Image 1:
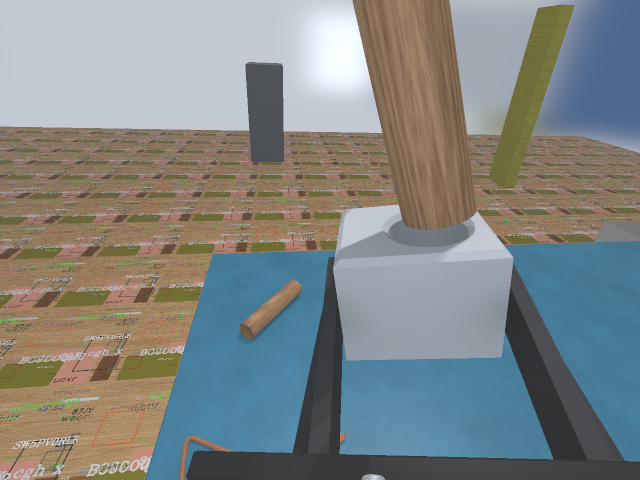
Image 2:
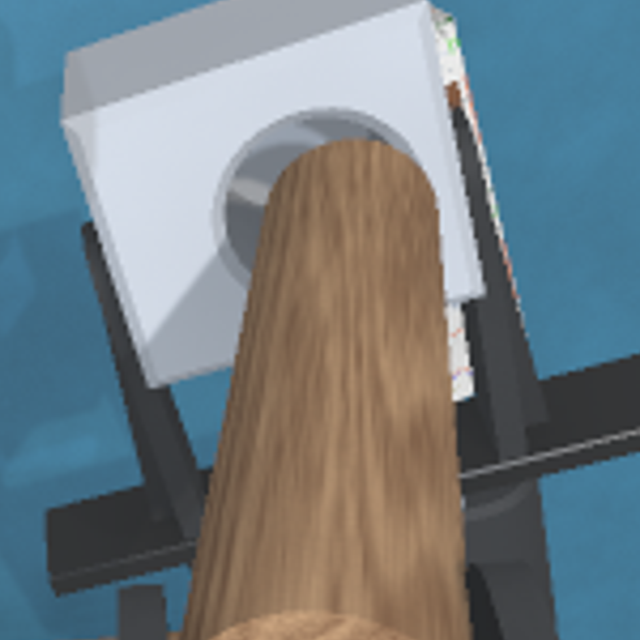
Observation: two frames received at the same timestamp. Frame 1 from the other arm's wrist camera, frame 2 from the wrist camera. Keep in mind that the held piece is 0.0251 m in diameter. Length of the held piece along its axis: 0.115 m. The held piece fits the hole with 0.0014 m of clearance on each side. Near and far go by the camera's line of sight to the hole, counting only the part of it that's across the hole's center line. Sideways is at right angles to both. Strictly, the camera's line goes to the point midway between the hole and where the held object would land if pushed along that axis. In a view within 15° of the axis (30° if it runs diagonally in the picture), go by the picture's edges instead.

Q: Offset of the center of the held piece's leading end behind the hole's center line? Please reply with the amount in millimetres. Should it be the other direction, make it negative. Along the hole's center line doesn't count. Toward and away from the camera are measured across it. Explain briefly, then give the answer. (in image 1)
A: Image 1: tip at (438, 213), hole at (426, 225)
Image 2: tip at (349, 221), hole at (318, 213)
Let g be the gap along the axis, d the offset away from image 1's camera, and s the offset to the right in image 1
s ≈ 3.8 mm
In image 1 it looks 4.3 mm out along the axis: 0.9 g + 0.43 d - 0.01 s = 4.3
In image 2 it looks 2.9 mm out along the axis: 0.37 g - 0.9 d + 0.25 s = 2.9
Solving: g = 4.9 mm, d = -0.2 mm
=> -0.2

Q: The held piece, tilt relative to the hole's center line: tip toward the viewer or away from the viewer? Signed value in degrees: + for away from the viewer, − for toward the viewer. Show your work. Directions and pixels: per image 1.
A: If it were straight, the held piece would be seen about 67° from end-on
It's seen about 67° from end-on
Its tail end leans 67 - 67 = 0°
=> 0

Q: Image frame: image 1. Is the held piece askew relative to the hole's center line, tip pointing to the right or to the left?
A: Right

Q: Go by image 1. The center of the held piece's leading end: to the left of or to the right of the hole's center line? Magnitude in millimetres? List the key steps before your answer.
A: Tip at (438, 213), hole at (426, 225)
Gap along the axis ≈ 4.8 mm
Pushed straight in, it lands at (438, 226)
Its miss has a component of 11.2 px to the right
Scale that way ≈ 2.92 px/mm
Offset = 11.2 / 2.92 = 3.8 mm
=> Right, 3.8 mm
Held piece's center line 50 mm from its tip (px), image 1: (410, 61)
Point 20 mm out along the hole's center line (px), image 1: (426, 172)
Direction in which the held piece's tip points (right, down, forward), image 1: [0.29, 0.88, 0.37]
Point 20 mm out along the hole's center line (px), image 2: (337, 263)
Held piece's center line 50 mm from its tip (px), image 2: (340, 375)
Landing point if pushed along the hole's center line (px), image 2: (344, 210)

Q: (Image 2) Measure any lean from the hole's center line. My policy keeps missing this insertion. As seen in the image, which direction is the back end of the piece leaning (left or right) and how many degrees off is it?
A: Left, 9 degrees

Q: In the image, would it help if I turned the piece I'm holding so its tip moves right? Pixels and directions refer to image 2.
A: No
